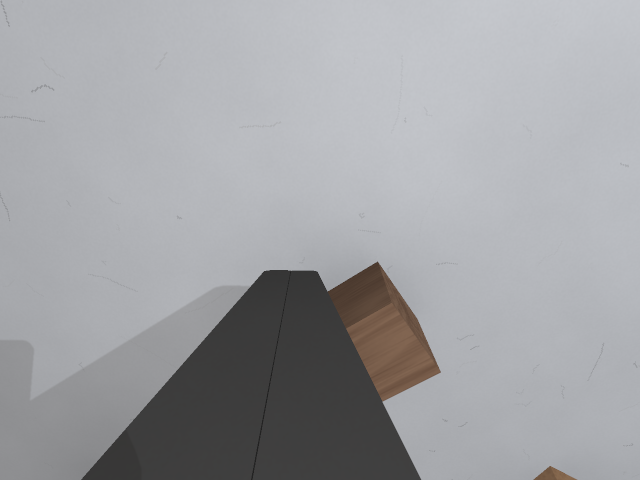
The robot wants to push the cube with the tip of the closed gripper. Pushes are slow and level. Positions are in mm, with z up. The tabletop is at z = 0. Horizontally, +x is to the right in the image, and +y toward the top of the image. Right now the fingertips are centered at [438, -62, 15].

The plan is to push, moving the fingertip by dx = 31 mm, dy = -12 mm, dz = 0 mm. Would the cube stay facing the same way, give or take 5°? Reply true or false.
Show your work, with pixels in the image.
The push goes from [291, 275] to [400, 316].
In the image, it goes mostly right.
The center of mass is at [369, 332]. Projected to the push's height, it's at [370, 338].
The push's line passes above the center of mass.
Pushing right, above the center of mass, turns it clockwise.
Answer: false
